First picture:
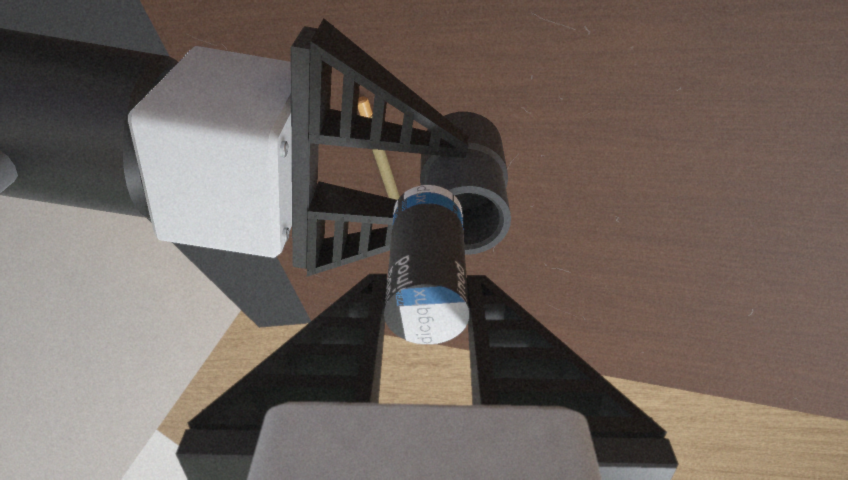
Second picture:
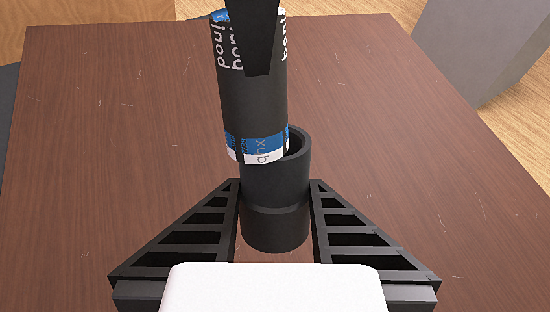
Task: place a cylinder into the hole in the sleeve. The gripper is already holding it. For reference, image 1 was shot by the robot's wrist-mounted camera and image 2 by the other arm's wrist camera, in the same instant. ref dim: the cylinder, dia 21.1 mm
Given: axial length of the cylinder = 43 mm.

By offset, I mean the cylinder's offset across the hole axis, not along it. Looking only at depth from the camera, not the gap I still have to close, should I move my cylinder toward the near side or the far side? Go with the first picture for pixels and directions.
Toward the far side.
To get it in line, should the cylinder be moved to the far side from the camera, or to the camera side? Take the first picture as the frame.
To the far side from the camera, 8.3 mm.
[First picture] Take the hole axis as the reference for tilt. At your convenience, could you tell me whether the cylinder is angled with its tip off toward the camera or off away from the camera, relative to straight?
Away
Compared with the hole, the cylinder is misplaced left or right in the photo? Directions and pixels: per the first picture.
Left
